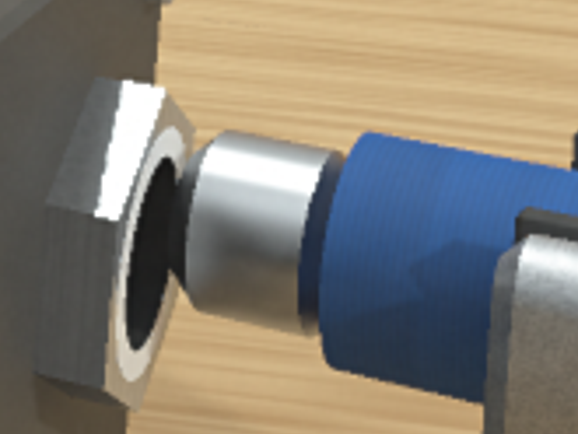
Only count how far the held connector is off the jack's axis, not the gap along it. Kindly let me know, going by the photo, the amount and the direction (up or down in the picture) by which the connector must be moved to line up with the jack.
Down, 3.7 mm

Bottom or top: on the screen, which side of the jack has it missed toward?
top

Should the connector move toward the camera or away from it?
toward

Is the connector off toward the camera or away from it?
away

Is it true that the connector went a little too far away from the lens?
Yes

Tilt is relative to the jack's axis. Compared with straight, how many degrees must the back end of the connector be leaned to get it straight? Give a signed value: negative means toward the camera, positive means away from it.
+5.0°

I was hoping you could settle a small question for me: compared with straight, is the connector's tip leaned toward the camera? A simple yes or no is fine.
No

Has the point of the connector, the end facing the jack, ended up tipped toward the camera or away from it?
Away from it
